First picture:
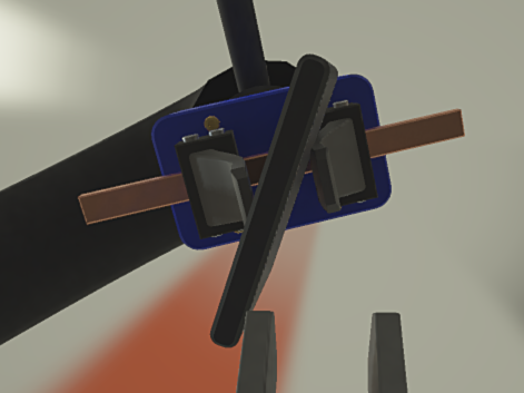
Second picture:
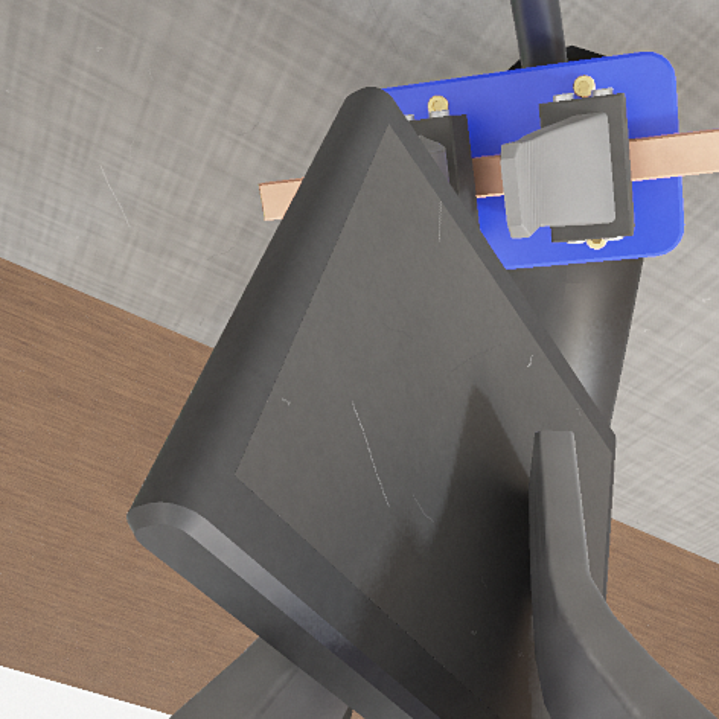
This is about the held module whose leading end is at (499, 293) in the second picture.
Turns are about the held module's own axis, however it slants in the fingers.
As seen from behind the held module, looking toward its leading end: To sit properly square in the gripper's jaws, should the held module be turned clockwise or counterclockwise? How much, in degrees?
Clockwise, 32°
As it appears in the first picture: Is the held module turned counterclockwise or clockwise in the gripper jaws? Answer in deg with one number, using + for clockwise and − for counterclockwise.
32
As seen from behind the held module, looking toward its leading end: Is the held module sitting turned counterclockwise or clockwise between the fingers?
Counterclockwise
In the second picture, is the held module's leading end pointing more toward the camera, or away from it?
Away
